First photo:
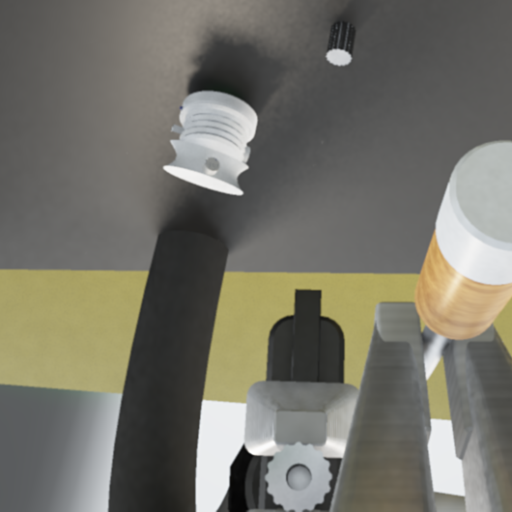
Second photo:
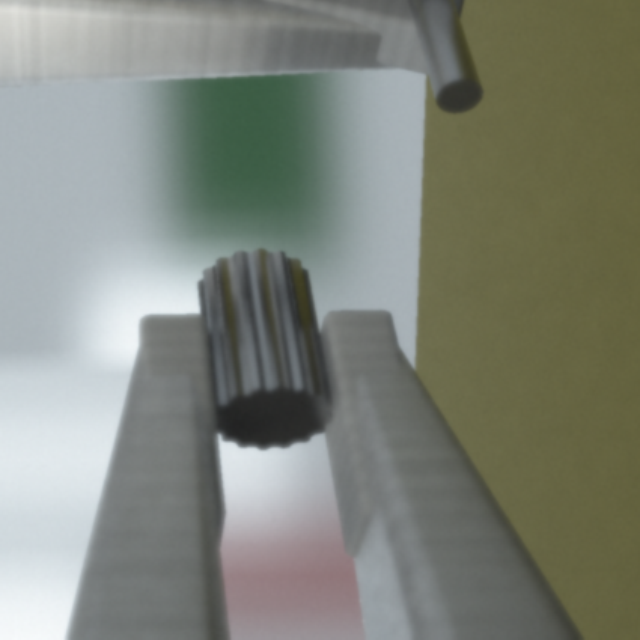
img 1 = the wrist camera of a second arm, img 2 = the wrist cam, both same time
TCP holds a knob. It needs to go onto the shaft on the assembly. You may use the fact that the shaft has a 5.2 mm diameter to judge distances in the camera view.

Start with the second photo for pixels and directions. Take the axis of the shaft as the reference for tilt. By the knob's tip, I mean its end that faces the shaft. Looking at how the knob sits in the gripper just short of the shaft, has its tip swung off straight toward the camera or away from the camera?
Its tip has swung 3° toward the camera.
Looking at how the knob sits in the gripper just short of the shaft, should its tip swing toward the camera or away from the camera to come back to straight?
Its tip should swing 3° away from the camera.
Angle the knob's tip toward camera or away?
away
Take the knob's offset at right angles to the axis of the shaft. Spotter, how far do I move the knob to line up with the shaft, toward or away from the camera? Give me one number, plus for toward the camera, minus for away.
+18 mm
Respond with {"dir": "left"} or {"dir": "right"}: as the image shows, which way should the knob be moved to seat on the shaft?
{"dir": "right"}
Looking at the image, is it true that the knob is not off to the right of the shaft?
Yes
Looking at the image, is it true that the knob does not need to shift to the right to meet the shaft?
No
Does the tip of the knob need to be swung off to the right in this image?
Yes.
